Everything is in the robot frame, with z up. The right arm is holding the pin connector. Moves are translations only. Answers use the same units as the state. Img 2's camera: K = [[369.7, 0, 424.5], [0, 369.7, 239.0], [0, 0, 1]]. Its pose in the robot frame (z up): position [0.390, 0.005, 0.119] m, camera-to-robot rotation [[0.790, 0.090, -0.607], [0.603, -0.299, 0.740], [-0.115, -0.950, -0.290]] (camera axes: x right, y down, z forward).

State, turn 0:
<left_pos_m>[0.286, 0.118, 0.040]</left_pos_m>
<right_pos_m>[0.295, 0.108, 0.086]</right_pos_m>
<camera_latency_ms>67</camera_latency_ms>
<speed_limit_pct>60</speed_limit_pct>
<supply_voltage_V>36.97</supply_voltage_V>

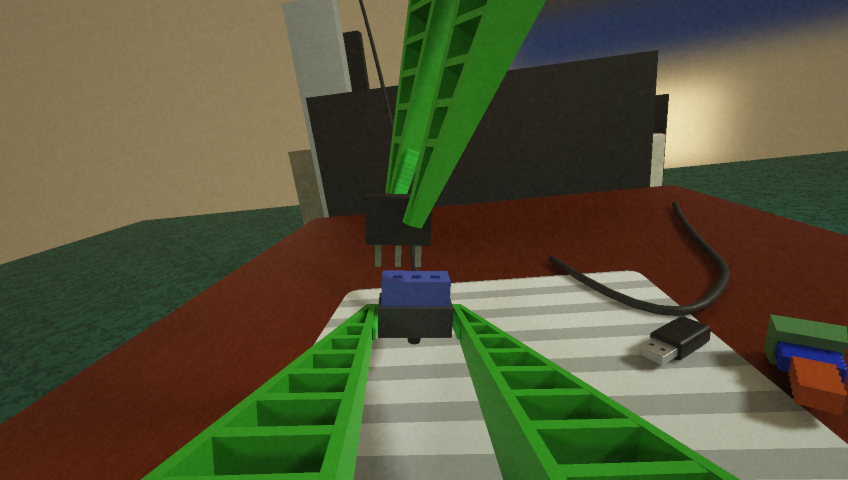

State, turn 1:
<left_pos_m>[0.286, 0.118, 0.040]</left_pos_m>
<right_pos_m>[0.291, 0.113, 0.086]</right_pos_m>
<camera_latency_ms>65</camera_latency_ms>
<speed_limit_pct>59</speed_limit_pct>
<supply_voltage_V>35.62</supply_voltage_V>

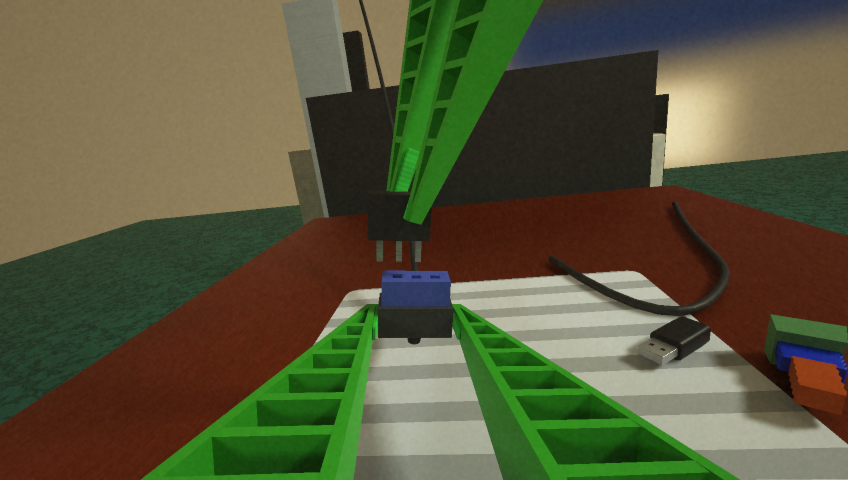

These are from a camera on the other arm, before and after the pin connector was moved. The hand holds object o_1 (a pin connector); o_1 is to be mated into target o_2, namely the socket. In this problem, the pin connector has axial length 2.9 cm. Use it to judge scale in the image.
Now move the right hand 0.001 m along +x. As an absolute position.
[0.292, 0.113, 0.086]
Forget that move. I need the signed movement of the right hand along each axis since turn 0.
[-0.004, 0.005, 0.000]
